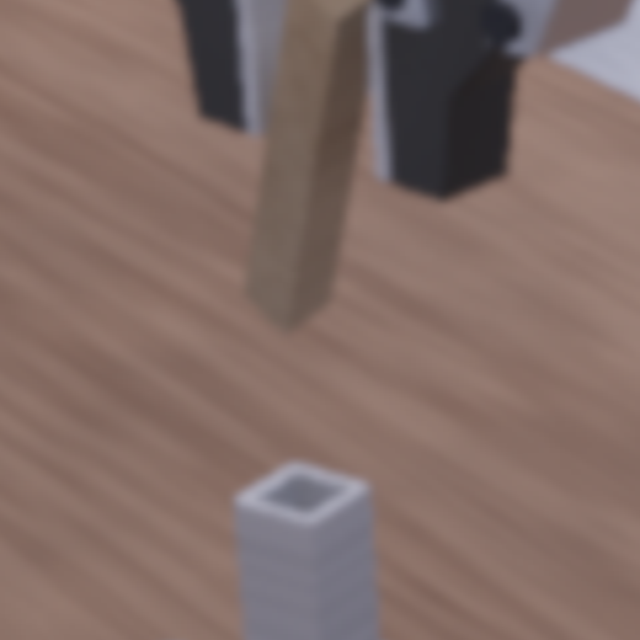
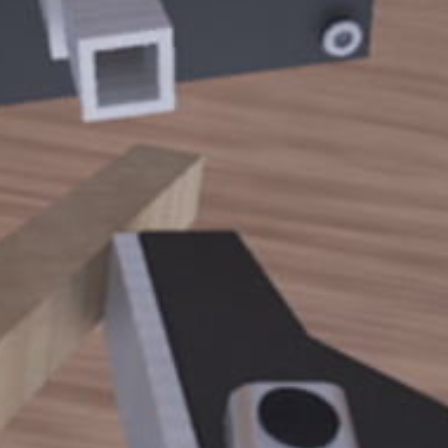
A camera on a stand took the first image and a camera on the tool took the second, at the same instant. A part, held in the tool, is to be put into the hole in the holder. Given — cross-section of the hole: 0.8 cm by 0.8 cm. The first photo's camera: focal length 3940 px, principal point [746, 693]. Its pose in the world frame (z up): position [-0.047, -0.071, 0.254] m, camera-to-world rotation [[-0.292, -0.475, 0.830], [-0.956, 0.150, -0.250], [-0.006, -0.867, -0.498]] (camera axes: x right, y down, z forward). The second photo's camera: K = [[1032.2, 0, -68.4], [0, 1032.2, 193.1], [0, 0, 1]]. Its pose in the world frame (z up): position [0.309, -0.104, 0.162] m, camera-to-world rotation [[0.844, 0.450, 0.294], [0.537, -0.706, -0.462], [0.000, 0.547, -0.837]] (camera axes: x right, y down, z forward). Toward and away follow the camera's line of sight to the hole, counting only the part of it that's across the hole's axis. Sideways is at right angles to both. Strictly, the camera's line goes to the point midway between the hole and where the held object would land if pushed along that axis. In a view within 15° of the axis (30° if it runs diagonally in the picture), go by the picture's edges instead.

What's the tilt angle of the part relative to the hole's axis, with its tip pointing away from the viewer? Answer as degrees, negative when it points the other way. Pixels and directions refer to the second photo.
26
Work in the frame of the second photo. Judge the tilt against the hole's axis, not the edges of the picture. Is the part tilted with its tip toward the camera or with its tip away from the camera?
It's tilted 26° with its tip away from the camera.
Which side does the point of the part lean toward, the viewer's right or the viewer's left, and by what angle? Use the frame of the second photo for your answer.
The viewer's right, 20°
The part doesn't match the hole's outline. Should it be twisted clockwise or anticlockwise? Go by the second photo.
anticlockwise
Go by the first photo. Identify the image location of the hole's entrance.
[302, 492]
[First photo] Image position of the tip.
[287, 299]
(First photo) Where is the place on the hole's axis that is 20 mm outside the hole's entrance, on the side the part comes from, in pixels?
[291, 336]
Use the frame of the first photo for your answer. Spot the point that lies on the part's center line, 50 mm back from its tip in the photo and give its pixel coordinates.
[332, 20]
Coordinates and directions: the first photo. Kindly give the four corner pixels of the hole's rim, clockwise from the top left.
[253, 498], [295, 471], [350, 487], [308, 514]
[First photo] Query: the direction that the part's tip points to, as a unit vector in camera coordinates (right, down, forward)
[-0.19, 0.49, 0.85]
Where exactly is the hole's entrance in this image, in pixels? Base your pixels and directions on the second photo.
[127, 75]
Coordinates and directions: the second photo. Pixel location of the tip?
[165, 180]
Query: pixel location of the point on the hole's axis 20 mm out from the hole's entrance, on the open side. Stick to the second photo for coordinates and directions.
[156, 159]
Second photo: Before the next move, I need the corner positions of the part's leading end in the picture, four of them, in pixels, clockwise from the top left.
[137, 142], [204, 155], [194, 219], [129, 205]
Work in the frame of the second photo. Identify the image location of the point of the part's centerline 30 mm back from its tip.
[61, 273]
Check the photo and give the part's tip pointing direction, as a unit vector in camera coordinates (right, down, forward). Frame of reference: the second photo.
[0.47, -0.26, 0.84]
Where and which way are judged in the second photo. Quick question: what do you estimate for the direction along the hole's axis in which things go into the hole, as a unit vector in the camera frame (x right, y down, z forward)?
[0.00, -0.55, 0.84]
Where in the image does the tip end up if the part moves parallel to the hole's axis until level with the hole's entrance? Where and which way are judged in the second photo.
[128, 75]
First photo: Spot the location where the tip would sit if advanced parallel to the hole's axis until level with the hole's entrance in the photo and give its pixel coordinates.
[300, 492]
